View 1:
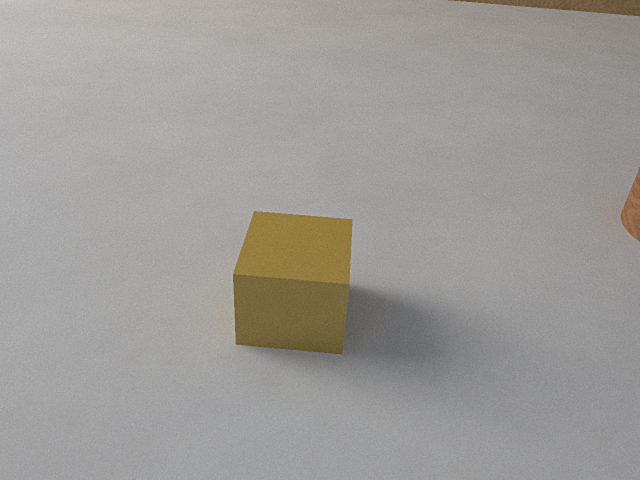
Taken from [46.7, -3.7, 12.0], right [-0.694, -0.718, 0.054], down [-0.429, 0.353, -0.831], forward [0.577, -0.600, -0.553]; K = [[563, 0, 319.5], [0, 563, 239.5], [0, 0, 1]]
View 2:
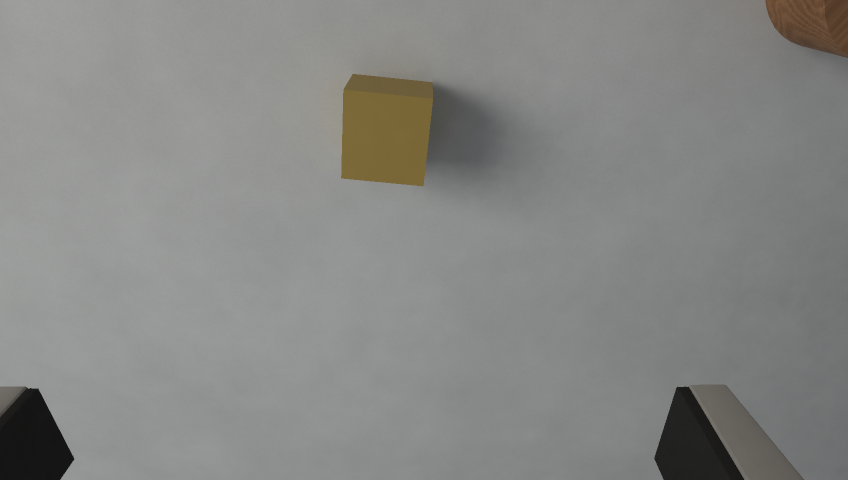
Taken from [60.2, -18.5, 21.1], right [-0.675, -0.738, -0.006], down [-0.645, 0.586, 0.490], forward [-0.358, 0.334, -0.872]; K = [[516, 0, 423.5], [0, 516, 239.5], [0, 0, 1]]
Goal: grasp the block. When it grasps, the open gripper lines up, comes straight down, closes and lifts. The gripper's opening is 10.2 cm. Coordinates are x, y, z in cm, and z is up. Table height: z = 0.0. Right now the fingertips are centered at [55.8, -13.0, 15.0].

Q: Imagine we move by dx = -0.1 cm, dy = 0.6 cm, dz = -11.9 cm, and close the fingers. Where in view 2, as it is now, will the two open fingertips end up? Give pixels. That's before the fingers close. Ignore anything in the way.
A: [251, 177] and [524, 175]

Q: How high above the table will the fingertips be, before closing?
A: 3.1 cm

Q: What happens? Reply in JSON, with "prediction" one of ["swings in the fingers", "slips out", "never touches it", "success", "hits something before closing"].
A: {"prediction": "never touches it"}
